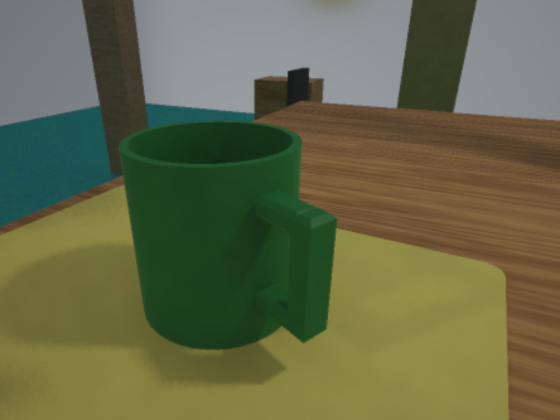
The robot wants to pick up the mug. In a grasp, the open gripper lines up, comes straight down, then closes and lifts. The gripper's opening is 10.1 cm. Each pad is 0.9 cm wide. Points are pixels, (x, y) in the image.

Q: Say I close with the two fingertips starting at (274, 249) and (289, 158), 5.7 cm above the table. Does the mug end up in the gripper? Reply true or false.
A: true
